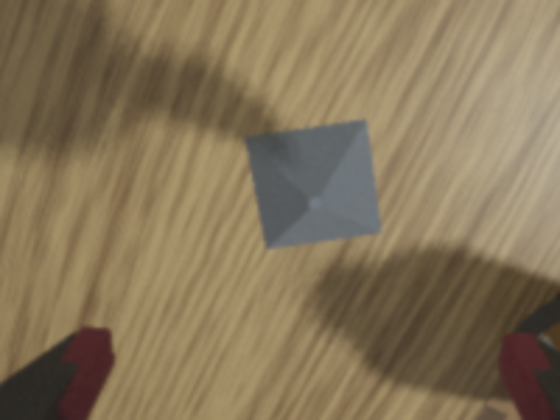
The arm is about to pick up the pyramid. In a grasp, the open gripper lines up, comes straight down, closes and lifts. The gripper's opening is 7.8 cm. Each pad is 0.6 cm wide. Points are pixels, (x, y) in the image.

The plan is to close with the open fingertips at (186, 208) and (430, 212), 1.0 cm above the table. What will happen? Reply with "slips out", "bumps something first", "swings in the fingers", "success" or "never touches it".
slips out
